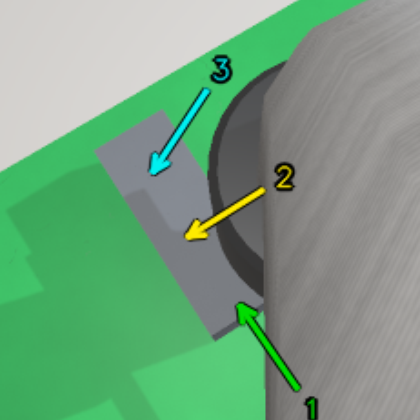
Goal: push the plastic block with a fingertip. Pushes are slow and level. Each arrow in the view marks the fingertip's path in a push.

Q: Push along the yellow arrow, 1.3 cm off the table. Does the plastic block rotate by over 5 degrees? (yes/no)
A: no
